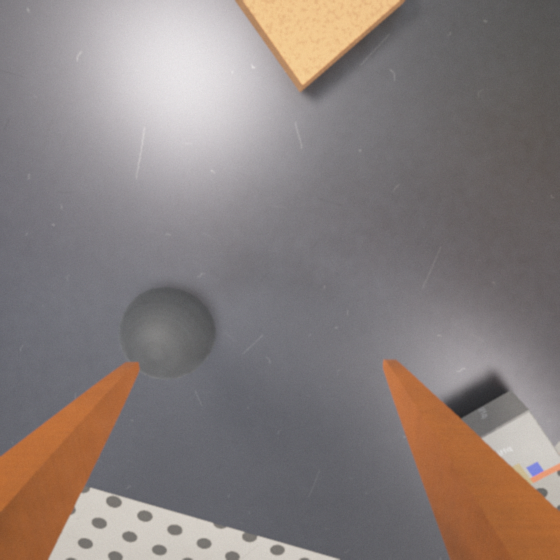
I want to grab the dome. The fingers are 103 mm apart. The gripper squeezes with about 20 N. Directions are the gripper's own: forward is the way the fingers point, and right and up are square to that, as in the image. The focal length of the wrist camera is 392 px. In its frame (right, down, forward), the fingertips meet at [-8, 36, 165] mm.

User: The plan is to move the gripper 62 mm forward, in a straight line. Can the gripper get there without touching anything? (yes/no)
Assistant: no

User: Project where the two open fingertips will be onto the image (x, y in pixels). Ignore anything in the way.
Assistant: [176, 307] and [356, 305]

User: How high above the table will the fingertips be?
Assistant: 5 mm
